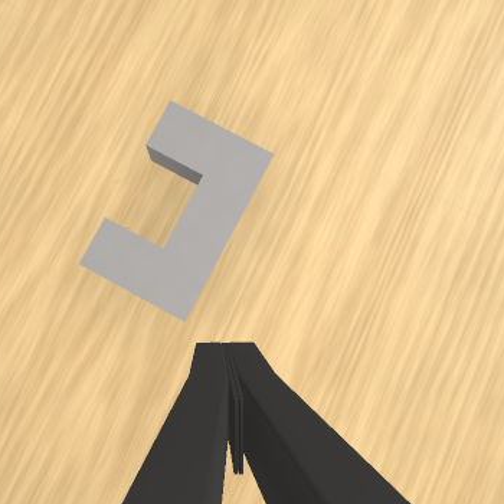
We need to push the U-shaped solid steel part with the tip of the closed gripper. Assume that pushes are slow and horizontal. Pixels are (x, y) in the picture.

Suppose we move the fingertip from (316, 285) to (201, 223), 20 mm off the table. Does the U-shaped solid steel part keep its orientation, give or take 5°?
Yes
